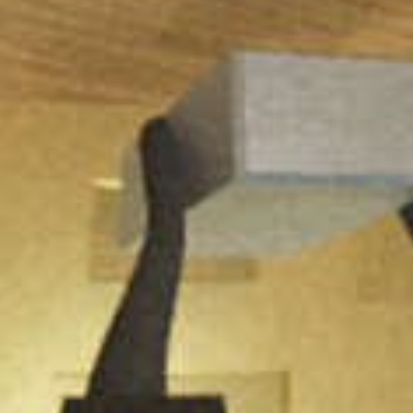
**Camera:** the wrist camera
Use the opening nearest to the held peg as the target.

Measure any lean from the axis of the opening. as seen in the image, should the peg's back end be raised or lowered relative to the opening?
it should be raised.

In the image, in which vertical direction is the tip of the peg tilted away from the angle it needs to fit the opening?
Up

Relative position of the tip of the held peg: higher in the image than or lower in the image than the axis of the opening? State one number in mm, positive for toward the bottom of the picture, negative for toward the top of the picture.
2

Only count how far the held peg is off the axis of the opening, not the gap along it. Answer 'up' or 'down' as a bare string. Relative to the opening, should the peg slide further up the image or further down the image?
up

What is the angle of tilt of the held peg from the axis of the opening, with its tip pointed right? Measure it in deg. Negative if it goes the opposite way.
-7

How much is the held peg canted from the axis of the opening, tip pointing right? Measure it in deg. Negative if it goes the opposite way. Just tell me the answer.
-7

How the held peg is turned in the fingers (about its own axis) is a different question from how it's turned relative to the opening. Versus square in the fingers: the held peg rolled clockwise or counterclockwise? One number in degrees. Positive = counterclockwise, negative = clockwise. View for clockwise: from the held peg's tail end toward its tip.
-2

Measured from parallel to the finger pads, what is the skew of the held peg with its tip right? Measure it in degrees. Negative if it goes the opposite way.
-7

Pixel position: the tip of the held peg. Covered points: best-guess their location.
(200, 209)

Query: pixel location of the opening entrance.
(176, 231)

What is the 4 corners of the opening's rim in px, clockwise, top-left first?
(97, 184), (252, 186), (256, 276), (93, 276)

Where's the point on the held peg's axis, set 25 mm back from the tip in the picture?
(256, 174)

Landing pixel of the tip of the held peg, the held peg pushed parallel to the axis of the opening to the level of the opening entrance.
(175, 241)

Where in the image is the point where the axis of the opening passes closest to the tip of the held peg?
(201, 197)
